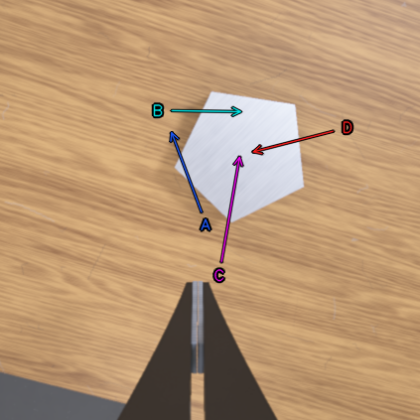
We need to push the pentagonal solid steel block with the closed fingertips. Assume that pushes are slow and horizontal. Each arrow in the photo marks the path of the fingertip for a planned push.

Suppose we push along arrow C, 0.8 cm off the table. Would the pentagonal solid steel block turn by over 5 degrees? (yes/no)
no
